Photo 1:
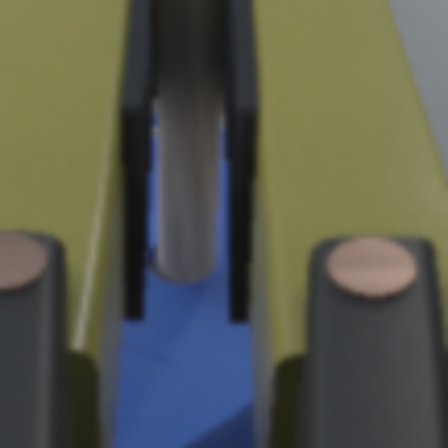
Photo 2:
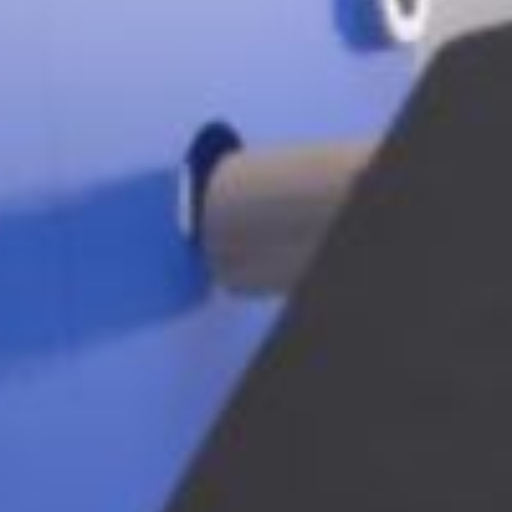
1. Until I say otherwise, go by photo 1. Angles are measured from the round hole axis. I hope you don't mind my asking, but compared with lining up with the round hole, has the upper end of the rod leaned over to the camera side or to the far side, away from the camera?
Camera side

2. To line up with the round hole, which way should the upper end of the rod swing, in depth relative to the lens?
Away from the lens

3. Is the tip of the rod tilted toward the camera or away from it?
away

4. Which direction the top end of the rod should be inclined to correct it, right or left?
It should be inclined to the right.

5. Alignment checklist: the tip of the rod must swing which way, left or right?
left

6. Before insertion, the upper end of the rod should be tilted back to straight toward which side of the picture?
Right

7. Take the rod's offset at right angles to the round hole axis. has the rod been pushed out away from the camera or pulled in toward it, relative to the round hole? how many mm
pulled in toward the camera, 0.6 mm

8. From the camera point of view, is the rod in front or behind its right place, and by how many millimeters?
In front, 0.6 mm

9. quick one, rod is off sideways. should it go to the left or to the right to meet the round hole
to the left

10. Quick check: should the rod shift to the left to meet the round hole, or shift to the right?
It should shift to the left.
